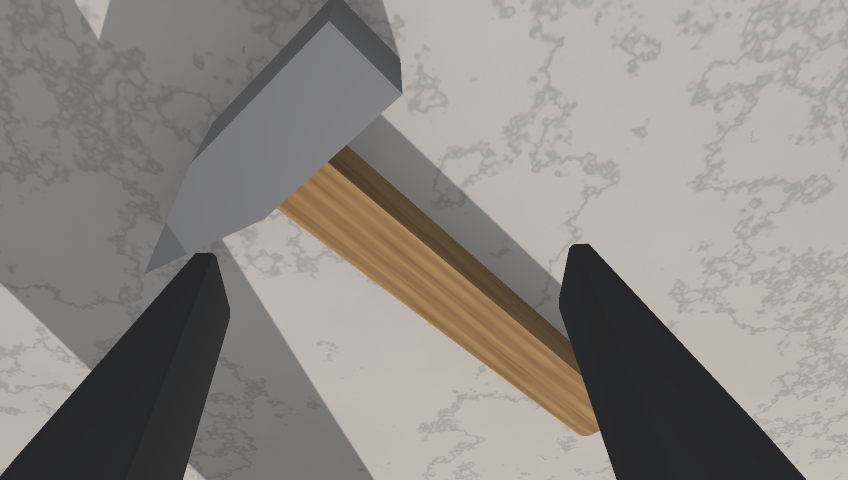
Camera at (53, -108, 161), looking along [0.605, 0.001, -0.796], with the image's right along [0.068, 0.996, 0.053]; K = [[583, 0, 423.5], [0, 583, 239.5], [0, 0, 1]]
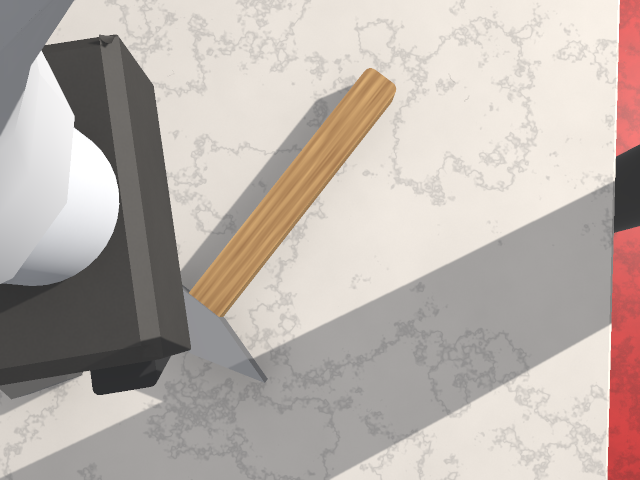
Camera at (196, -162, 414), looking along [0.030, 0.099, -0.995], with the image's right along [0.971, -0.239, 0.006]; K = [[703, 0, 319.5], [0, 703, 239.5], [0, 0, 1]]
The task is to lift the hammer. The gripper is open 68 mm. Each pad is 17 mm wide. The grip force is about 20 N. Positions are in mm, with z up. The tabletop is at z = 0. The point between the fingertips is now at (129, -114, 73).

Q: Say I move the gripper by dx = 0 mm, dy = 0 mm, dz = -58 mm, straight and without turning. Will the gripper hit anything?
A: Yes.

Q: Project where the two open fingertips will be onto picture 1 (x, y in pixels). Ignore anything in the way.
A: (269, 144) and (513, 140)
